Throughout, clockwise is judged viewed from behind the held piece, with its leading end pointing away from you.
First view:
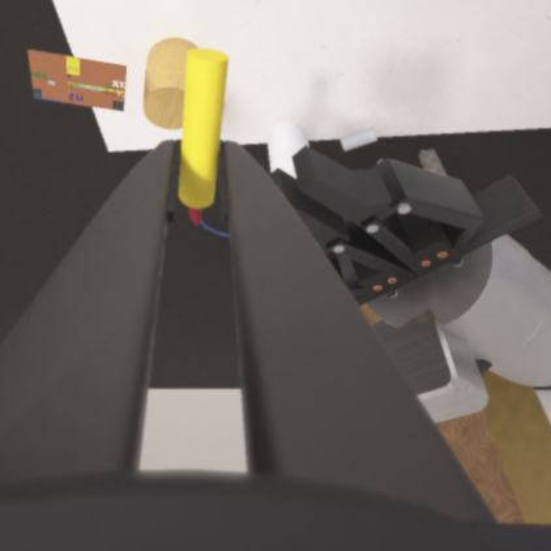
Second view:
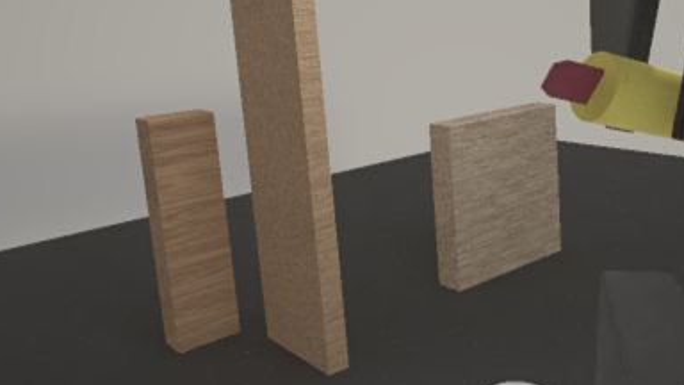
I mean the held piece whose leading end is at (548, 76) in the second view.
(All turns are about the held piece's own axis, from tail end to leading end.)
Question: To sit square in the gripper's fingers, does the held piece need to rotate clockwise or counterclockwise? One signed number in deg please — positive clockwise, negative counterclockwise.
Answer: 28
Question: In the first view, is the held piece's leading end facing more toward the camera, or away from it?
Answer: Away
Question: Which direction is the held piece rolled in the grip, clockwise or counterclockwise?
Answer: Counterclockwise
